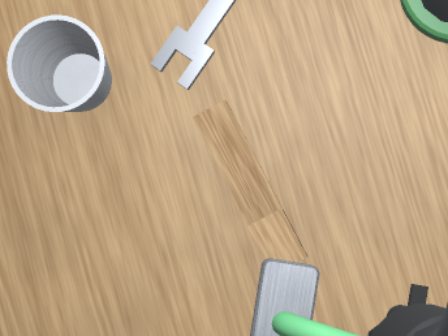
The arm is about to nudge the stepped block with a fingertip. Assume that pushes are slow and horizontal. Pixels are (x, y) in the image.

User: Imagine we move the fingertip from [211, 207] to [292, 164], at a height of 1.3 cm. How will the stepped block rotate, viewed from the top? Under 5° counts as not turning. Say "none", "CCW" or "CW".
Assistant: CW
